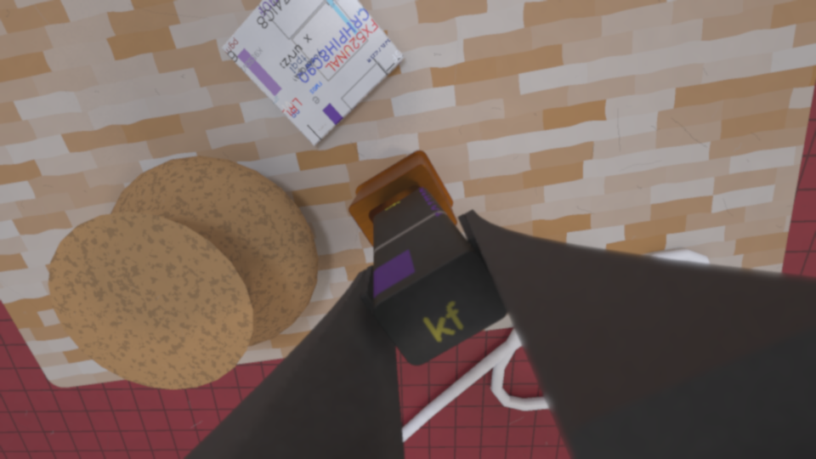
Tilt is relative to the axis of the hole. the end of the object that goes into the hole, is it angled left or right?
left
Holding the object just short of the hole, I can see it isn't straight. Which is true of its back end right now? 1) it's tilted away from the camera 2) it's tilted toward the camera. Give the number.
2
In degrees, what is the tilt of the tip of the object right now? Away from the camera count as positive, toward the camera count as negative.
+2°
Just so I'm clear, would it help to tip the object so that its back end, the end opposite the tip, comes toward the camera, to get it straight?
No
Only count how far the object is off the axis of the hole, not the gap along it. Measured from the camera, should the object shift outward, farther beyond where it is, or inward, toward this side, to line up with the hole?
Outward
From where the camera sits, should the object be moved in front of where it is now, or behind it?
behind
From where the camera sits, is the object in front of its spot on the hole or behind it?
in front
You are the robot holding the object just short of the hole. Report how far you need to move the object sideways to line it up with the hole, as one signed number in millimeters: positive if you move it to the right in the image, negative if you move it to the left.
-2.8 mm
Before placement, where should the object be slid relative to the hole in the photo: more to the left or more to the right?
It should be slid more to the left.
